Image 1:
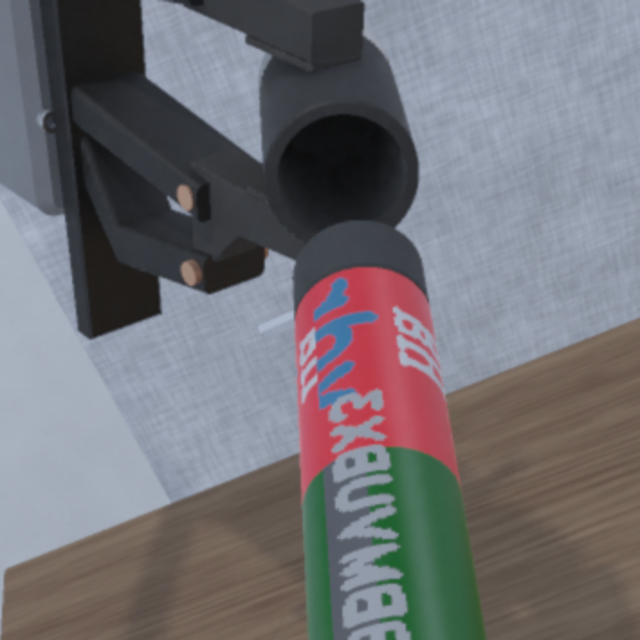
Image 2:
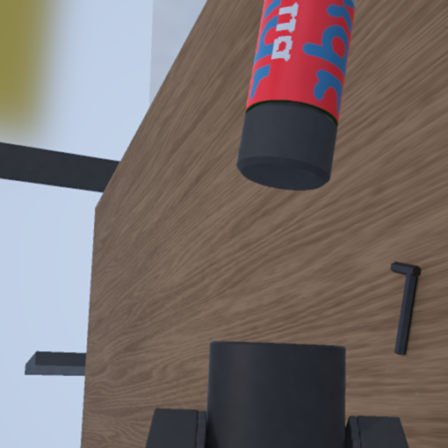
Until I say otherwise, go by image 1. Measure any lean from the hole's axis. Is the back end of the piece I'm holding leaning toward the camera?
No.
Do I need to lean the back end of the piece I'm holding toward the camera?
Yes.
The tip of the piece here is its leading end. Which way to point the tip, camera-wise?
Away from the camera.
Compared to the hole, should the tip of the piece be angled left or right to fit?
Left.
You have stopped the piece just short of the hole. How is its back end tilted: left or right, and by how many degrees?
Left, 2.2°
